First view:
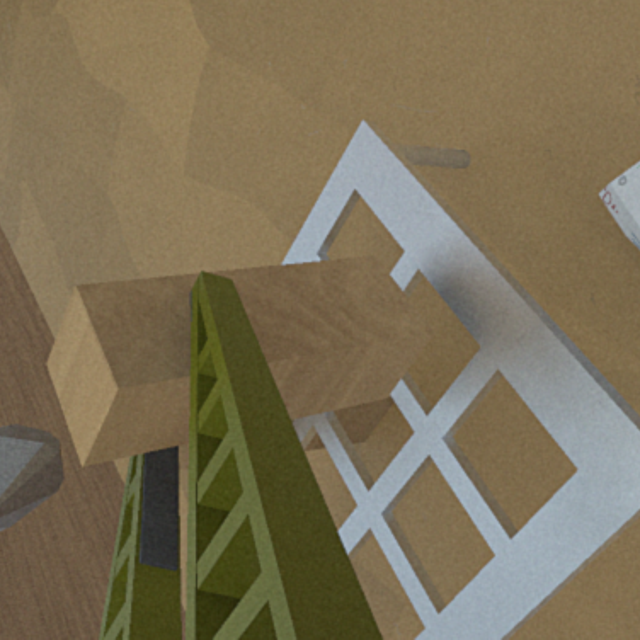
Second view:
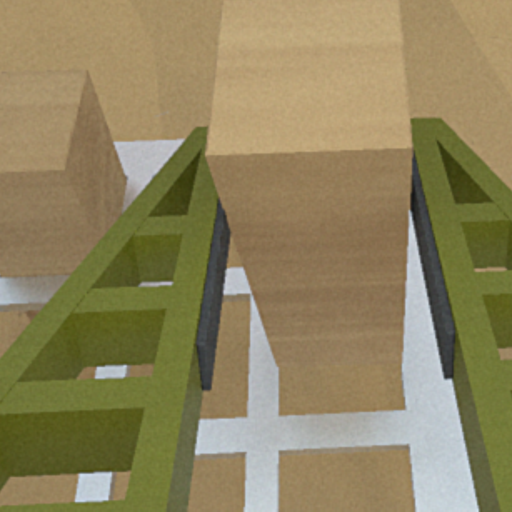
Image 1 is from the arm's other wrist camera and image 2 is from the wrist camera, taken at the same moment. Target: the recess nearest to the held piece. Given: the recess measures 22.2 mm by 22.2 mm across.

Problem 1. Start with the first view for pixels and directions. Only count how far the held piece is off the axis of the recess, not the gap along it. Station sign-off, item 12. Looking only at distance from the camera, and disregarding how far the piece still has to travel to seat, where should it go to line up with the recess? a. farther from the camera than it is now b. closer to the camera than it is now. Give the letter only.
b

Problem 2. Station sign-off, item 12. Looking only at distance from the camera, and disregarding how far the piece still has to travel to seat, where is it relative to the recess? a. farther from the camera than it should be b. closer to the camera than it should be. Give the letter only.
a

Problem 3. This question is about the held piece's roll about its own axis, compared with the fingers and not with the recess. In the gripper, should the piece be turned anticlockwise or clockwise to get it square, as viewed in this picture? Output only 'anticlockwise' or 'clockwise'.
anticlockwise

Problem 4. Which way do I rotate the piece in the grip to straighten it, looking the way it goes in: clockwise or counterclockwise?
counterclockwise

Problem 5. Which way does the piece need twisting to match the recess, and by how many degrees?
Counterclockwise, 1.8°

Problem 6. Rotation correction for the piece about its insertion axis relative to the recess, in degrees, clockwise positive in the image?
-1.8

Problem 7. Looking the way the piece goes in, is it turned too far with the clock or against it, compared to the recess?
With it

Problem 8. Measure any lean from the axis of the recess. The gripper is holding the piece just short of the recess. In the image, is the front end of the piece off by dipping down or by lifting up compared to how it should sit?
up

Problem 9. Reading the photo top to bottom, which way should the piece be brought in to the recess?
Toward the bottom

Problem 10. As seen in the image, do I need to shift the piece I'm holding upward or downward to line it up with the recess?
downward
